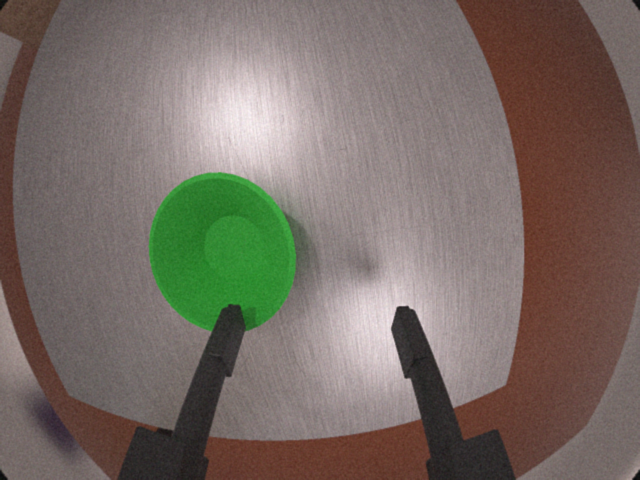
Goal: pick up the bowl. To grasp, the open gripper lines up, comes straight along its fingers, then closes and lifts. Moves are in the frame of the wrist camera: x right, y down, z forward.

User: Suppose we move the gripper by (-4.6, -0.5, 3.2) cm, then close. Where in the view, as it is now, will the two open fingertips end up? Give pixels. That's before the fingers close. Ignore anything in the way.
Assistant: (199, 292) and (315, 298)

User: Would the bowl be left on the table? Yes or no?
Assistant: Yes

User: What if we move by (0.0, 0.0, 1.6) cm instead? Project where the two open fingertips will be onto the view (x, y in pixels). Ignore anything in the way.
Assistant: (251, 309) and (386, 310)
